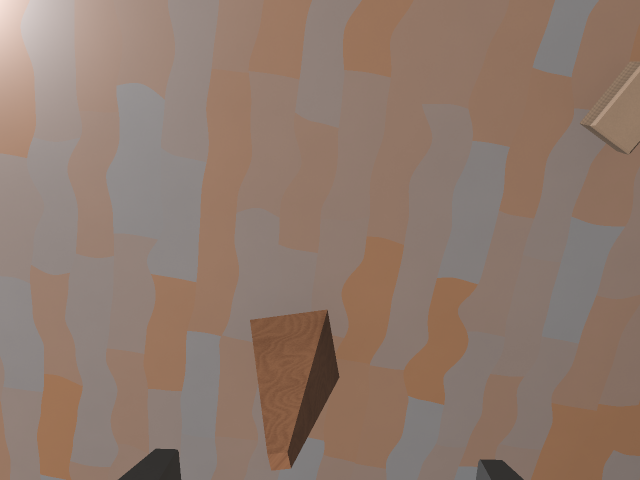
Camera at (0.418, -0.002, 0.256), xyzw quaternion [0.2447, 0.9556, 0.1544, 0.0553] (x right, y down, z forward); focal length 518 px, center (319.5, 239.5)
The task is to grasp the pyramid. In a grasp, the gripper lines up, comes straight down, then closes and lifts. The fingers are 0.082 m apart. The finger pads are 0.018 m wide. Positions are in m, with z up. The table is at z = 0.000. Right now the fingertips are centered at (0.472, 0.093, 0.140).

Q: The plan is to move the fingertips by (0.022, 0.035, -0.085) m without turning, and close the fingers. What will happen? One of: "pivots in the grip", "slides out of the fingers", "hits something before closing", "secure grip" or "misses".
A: secure grip
